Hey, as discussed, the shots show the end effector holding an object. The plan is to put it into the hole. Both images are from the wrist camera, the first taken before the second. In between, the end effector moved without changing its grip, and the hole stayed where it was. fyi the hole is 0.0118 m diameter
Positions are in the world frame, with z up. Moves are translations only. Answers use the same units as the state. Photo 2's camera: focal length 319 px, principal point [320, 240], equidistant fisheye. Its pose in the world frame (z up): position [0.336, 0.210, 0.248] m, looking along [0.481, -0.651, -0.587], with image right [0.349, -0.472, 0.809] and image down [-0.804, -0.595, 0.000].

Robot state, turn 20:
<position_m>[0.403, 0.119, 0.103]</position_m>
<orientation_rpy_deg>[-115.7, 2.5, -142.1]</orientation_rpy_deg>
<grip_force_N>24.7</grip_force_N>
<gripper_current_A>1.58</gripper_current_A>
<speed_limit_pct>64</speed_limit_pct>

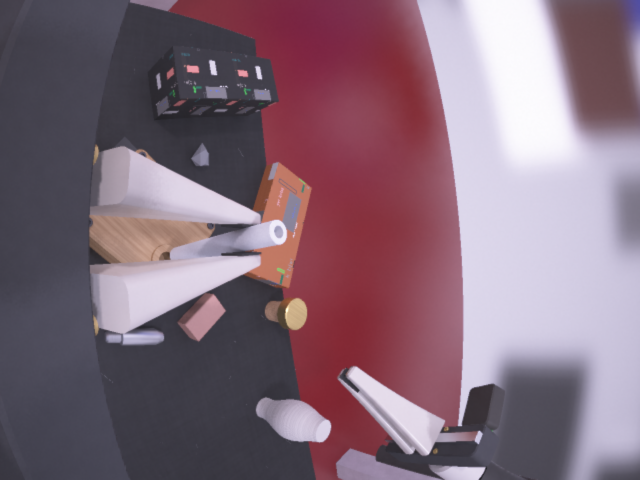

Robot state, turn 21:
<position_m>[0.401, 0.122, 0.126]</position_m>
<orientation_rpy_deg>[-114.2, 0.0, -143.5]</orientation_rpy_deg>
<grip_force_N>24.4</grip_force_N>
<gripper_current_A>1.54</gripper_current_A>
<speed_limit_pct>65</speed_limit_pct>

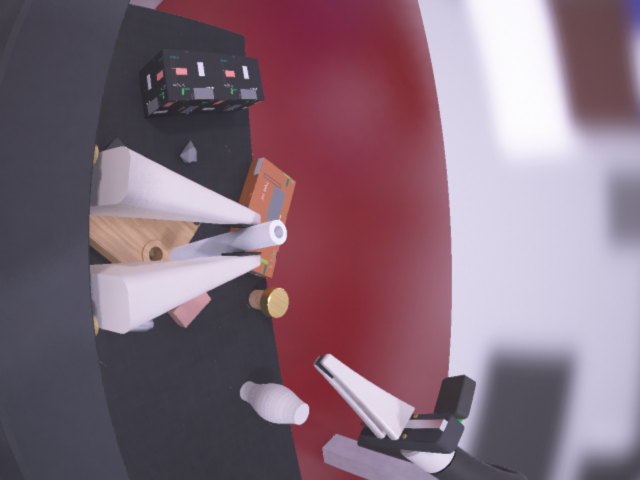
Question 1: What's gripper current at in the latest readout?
1.54 A
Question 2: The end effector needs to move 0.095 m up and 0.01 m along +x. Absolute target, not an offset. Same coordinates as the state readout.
[0.411, 0.122, 0.221]
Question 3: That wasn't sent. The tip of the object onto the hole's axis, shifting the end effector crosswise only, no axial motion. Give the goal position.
[0.400, 0.122, 0.126]
